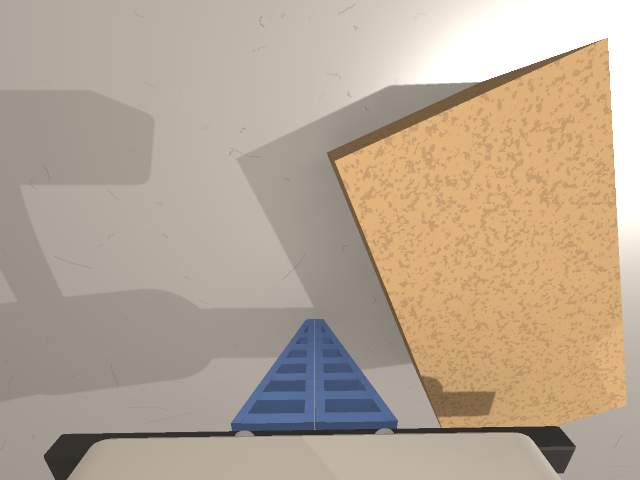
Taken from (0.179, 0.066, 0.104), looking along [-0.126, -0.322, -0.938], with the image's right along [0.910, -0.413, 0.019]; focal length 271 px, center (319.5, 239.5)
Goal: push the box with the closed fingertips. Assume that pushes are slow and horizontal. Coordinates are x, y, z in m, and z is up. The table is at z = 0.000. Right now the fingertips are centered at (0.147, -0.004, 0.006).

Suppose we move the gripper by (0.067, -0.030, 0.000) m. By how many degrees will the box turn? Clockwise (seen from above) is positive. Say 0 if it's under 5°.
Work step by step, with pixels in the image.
The push goes from (314, 327) to (480, 325).
In the image, it goes mostly right.
The center of mass is at (467, 271). Projected to the push's height, it's at (447, 254).
The push's line passes below the center of mass.
Pushing right, below the center of mass, turns it counterclockwise.
Answer: -41
